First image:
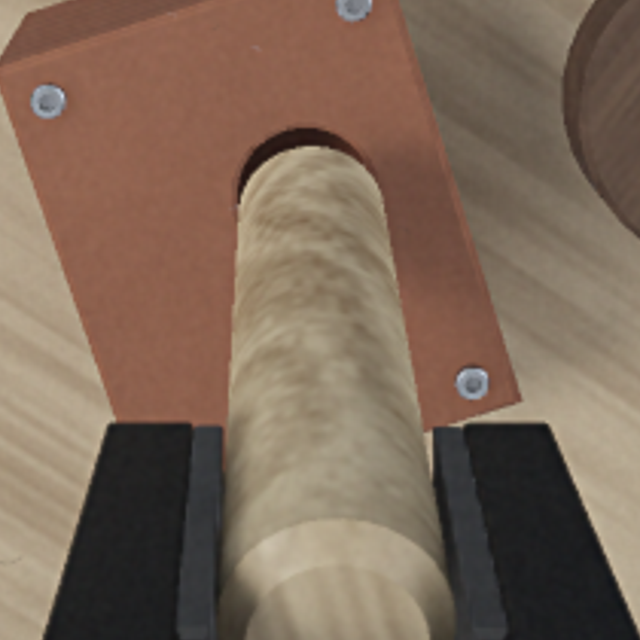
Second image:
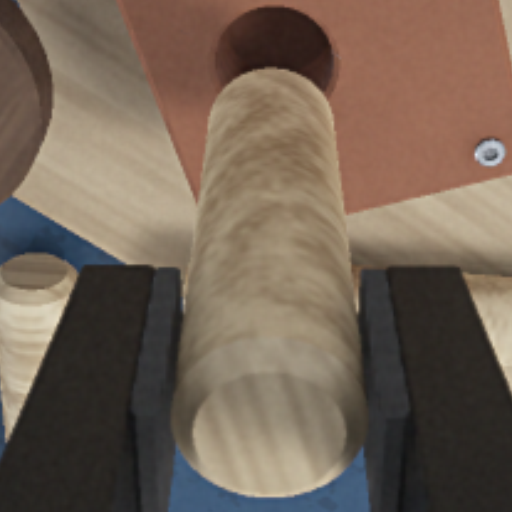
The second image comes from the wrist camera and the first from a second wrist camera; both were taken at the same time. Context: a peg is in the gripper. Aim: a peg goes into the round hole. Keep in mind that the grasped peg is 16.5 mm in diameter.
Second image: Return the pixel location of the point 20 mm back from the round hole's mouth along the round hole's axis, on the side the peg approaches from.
[267, 130]
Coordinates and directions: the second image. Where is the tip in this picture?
[270, 123]
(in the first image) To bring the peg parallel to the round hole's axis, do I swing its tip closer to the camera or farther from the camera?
Farther
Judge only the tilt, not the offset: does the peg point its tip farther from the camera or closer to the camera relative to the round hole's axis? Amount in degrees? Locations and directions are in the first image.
Closer, 4.2°
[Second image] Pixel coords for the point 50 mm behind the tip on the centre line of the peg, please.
[269, 318]
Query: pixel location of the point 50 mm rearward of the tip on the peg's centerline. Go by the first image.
[327, 476]
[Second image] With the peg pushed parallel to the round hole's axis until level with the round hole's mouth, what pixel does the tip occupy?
[274, 85]
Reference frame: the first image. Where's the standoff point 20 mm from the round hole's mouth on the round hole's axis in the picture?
[317, 258]
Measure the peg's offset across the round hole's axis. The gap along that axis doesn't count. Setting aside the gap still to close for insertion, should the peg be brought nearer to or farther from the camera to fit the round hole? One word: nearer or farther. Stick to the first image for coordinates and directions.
farther
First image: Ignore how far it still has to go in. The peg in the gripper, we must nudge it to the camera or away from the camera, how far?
Away from the camera, 2.9 mm.
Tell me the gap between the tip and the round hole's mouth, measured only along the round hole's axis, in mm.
12.1 mm
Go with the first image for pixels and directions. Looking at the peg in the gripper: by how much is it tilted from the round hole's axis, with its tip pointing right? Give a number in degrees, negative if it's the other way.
+3.2
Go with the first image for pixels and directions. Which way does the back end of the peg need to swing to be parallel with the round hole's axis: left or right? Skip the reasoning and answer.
Right
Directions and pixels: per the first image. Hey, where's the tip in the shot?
[311, 207]
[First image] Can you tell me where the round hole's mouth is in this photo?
[305, 195]
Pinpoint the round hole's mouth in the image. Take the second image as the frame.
[274, 65]
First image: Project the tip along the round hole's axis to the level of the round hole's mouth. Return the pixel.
[304, 172]
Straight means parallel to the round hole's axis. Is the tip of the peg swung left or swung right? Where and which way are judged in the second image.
It's swung left.
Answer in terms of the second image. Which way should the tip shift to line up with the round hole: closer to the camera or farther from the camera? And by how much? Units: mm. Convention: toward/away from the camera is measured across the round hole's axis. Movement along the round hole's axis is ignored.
Closer, 2.9 mm
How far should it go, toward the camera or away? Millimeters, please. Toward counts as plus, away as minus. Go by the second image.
+2.9 mm
